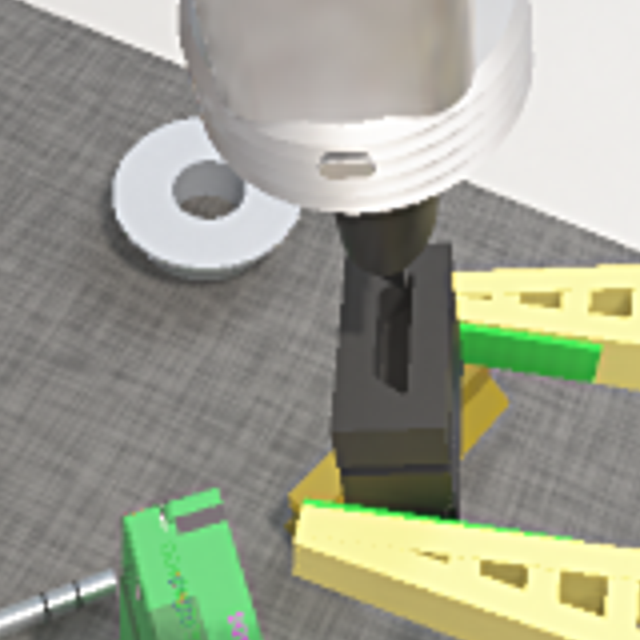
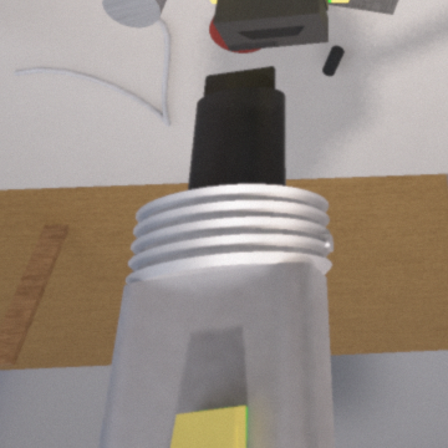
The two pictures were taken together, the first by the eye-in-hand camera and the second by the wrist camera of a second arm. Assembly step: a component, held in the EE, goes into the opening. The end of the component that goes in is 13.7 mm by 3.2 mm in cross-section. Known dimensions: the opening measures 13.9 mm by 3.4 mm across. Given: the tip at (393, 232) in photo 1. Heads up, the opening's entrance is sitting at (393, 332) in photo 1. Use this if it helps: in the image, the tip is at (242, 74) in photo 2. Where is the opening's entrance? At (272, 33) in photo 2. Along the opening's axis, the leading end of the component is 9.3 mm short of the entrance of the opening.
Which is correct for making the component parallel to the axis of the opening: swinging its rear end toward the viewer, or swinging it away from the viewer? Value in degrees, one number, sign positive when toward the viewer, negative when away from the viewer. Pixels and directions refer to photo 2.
-1

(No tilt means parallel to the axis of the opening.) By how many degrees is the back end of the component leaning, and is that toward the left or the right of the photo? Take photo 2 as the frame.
3°, toward the right.

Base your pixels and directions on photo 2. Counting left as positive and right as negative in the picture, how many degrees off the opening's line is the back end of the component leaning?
-3°

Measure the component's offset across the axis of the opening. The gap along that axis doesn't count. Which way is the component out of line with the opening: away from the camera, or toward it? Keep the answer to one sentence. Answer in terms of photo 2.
It is out of line away from the camera.

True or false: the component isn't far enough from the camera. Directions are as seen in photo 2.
False
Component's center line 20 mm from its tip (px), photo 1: (373, 106)
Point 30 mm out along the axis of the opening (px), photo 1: (363, 135)
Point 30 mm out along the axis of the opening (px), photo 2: (260, 181)
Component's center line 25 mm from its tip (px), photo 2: (235, 207)
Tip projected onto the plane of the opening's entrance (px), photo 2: (247, 34)
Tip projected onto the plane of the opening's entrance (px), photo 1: (401, 288)
